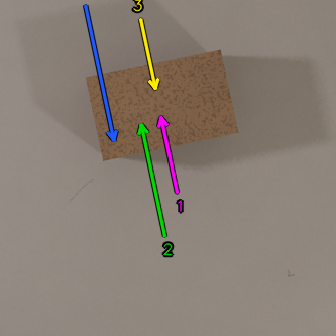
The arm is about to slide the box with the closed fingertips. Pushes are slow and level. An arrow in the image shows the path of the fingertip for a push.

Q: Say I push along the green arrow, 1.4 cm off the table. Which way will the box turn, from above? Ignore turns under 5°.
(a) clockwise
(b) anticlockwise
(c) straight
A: a
